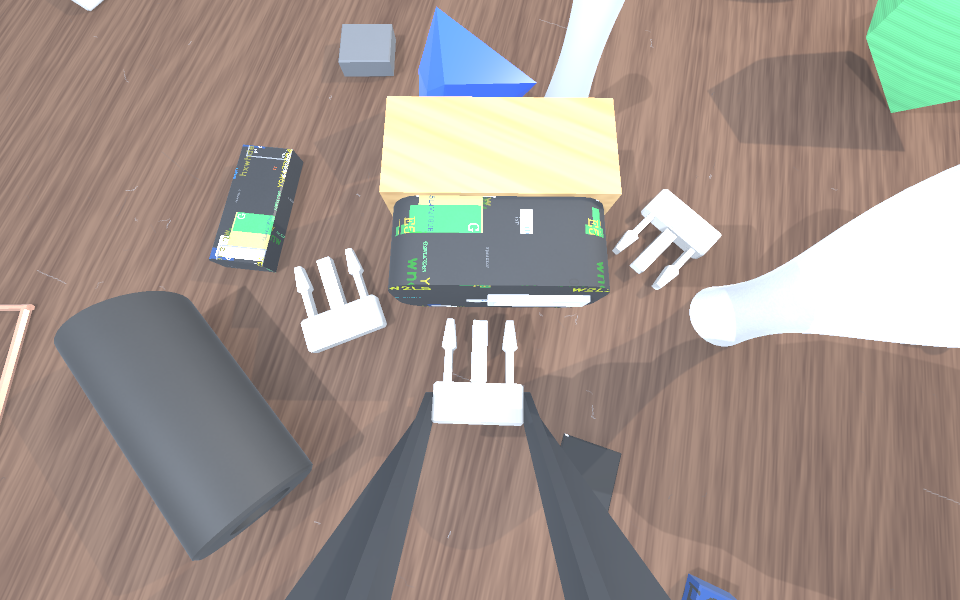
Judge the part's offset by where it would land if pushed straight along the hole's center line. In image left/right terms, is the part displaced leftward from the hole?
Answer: Yes

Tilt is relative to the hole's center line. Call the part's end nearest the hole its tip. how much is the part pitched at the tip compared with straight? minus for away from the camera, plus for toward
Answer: -6°

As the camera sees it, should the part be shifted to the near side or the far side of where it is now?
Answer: the near side

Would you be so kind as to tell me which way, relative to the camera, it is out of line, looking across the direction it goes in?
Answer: Away from the camera

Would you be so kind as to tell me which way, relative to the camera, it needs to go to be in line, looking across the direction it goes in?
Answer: Toward the camera
